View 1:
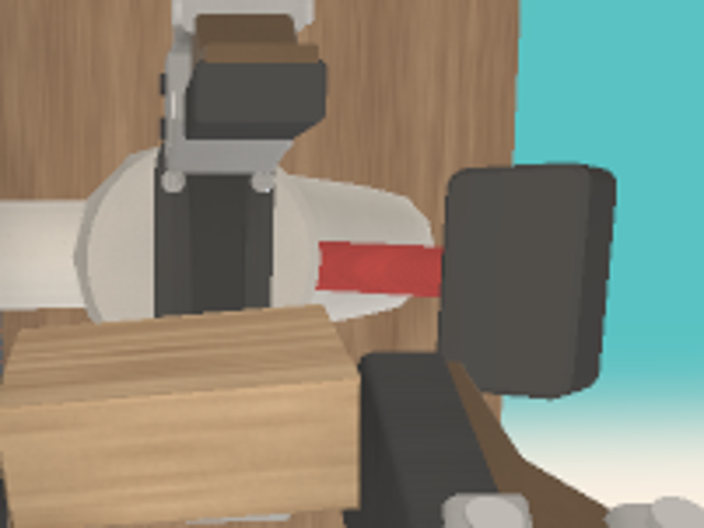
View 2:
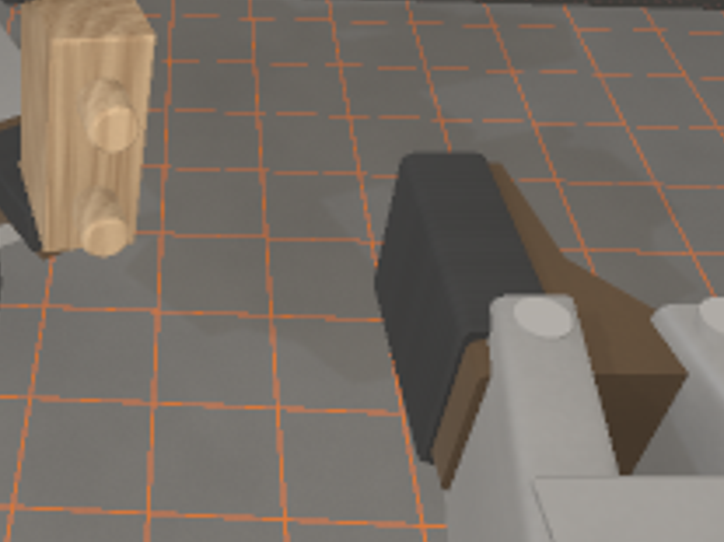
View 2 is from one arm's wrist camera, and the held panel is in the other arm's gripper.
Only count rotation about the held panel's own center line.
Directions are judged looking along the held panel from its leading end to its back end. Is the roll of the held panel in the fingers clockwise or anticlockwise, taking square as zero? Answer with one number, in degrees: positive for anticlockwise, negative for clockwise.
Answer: -6
